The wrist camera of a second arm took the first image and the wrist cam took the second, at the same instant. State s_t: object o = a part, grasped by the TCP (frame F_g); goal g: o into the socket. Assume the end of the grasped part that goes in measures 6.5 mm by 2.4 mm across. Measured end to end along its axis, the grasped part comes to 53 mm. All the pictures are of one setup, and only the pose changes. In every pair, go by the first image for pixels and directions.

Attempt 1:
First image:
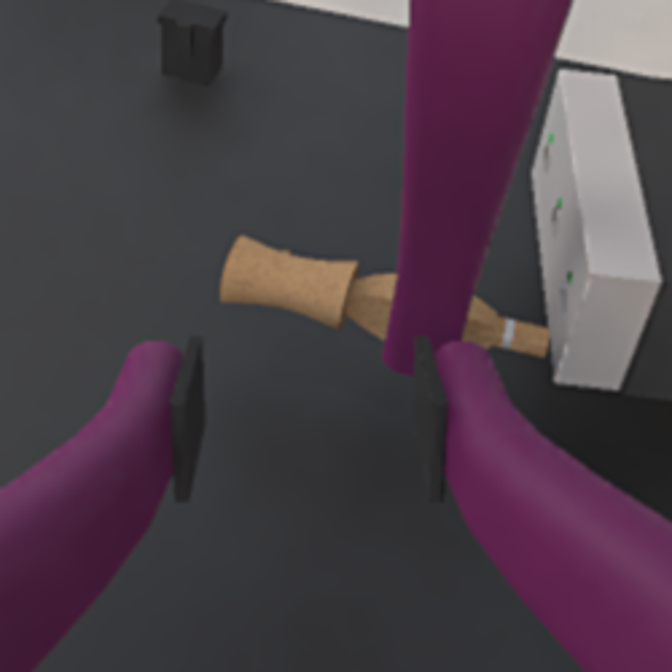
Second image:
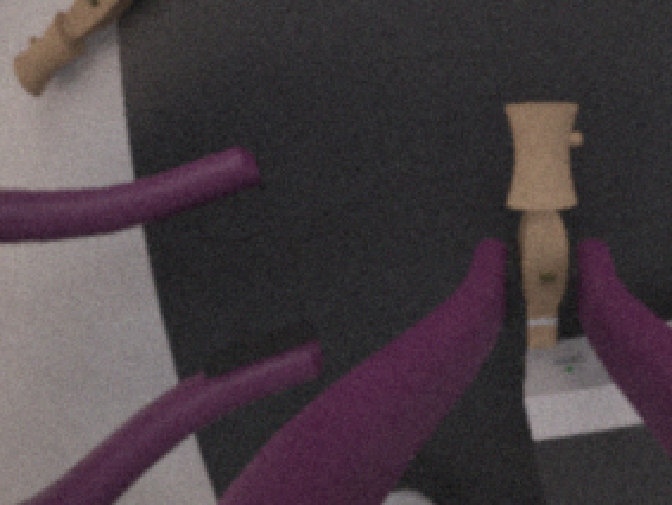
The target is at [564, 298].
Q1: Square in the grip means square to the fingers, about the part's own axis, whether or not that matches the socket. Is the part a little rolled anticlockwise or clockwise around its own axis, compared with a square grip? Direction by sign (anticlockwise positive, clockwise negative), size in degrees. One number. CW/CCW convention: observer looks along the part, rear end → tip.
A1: 11
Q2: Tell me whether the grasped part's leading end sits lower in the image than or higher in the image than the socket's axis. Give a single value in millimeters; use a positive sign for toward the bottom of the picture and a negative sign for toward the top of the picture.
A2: 7.4
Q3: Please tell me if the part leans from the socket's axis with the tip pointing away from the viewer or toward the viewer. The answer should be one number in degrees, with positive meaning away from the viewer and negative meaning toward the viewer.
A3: -8
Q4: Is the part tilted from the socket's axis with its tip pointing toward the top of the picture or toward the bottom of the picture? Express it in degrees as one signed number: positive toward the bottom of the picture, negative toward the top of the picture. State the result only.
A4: 7
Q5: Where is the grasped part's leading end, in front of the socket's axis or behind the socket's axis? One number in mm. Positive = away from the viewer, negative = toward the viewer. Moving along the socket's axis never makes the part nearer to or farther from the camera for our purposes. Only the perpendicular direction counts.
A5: -0.9
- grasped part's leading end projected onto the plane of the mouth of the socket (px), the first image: [559, 344]
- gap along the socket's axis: 2.0 mm

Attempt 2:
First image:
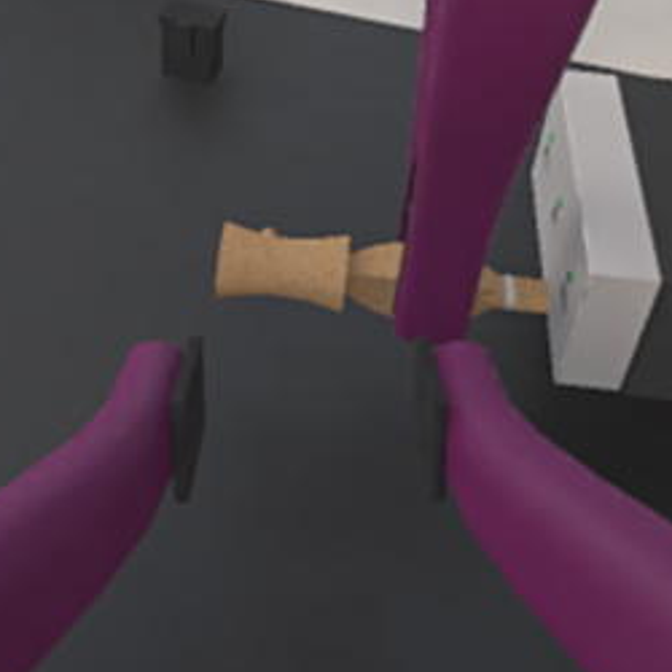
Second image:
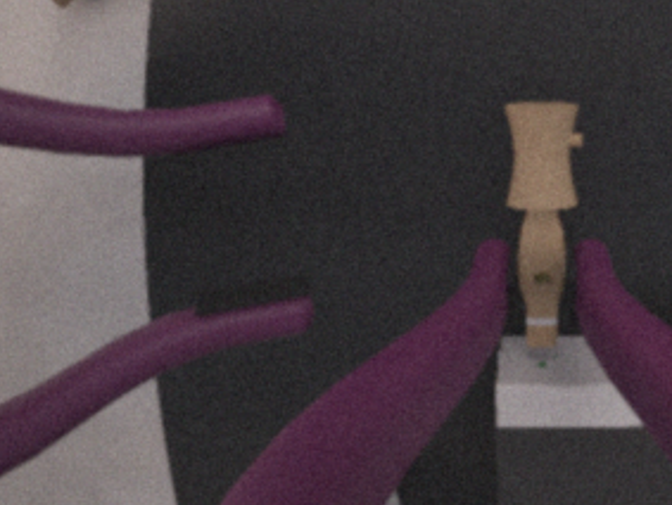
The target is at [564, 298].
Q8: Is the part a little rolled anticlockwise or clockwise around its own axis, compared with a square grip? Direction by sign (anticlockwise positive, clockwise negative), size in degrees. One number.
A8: 0
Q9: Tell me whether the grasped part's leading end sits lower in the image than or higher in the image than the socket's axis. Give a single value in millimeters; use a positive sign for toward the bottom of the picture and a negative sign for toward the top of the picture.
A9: 0.0
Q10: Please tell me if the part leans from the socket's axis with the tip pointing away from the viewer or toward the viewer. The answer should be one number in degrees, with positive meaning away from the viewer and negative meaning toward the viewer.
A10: 0
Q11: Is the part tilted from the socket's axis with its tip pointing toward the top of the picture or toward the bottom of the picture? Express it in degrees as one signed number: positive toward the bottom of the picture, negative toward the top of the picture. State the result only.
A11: 0
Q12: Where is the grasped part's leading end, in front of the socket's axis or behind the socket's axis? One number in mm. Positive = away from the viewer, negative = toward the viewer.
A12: 0.0
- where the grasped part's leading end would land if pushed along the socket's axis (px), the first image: [564, 298]
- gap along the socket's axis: 2.7 mm

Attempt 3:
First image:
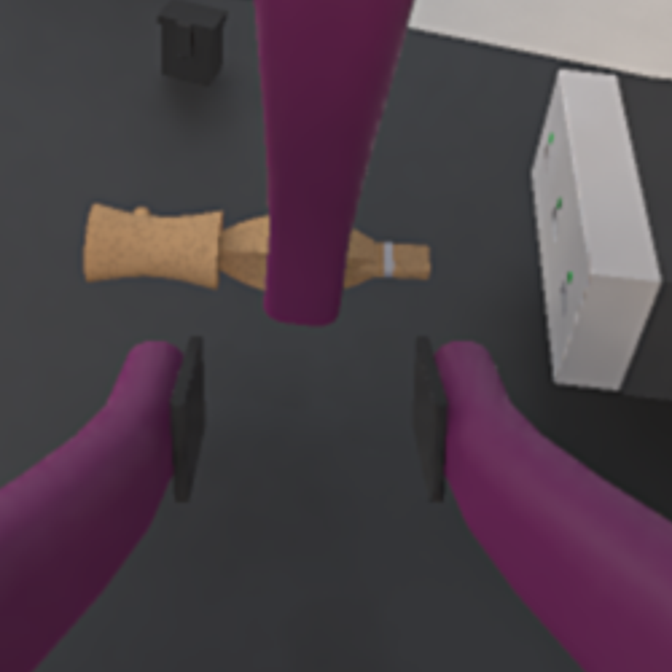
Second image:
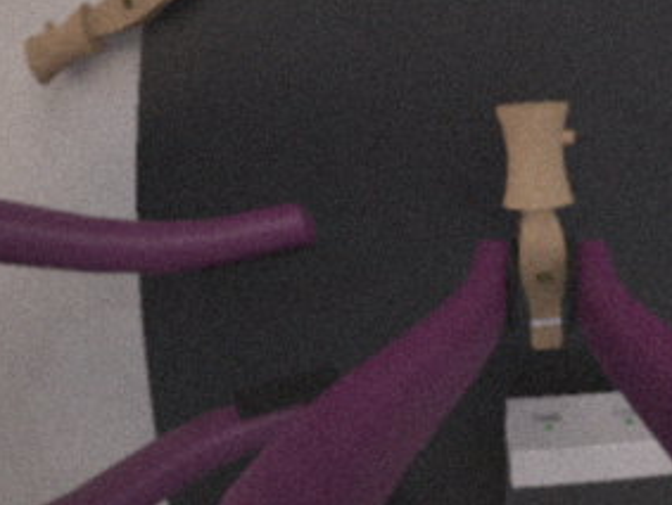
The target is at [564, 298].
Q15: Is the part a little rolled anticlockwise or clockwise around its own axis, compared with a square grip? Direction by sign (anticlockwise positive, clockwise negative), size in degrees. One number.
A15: 5
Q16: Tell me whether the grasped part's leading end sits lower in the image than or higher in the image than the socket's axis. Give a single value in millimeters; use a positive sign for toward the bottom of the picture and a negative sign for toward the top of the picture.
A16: -3.3
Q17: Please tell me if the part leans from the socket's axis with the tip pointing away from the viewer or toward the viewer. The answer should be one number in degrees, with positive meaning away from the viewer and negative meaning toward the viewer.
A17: 2
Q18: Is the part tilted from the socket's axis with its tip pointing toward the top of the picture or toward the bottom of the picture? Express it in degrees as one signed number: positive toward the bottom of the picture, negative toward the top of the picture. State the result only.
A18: -3
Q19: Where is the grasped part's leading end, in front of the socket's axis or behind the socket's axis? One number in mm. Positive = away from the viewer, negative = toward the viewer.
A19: -3.3
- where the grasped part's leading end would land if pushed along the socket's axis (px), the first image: [571, 278]
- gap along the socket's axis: 22.8 mm

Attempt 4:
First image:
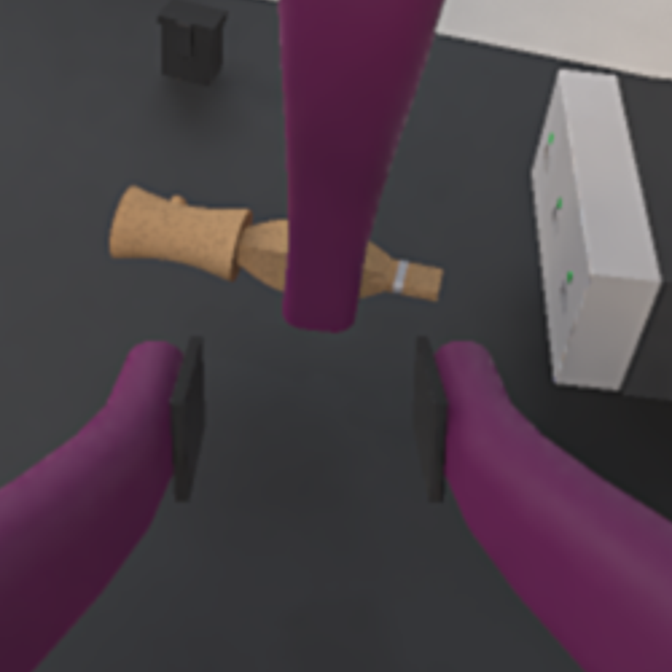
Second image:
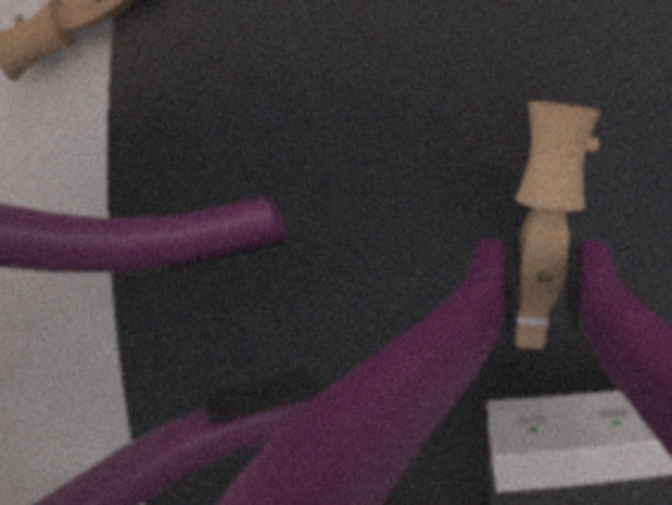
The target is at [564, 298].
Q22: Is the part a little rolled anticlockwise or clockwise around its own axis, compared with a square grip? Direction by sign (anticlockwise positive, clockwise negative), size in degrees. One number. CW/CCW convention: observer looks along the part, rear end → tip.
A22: 8
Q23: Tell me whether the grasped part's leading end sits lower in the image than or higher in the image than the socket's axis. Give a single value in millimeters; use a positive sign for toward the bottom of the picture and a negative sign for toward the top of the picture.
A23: 0.1
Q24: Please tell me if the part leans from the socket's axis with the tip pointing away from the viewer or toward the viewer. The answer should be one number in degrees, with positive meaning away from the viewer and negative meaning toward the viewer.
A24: -6
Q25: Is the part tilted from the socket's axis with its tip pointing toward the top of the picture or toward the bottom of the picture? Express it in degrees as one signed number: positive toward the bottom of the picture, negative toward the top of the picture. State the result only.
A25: 5
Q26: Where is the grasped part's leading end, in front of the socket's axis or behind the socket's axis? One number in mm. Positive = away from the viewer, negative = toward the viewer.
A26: -0.1
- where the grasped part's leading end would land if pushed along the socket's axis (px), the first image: [564, 299]
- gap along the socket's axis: 20.2 mm
